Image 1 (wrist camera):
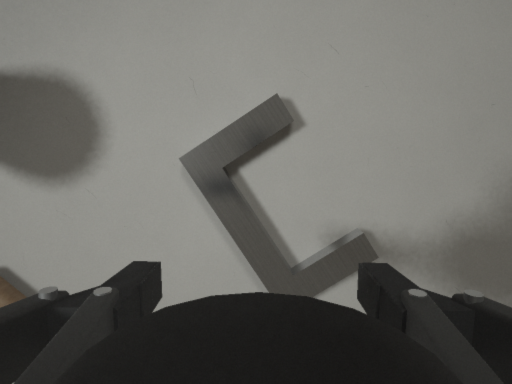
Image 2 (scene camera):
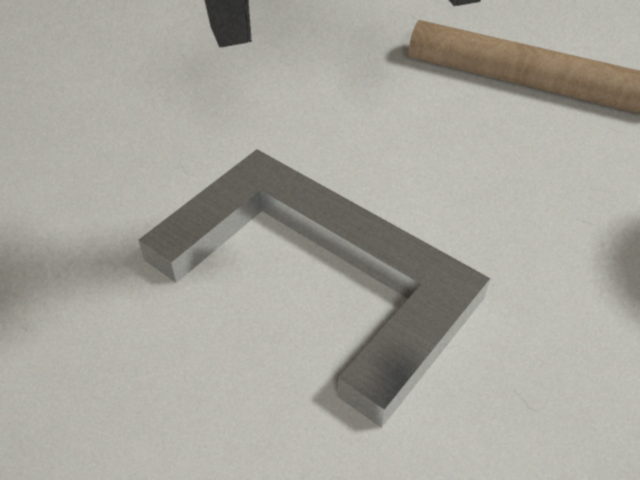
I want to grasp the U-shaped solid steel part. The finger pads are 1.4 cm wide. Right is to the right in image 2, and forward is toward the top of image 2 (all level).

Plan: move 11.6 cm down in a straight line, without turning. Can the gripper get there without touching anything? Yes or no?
Yes
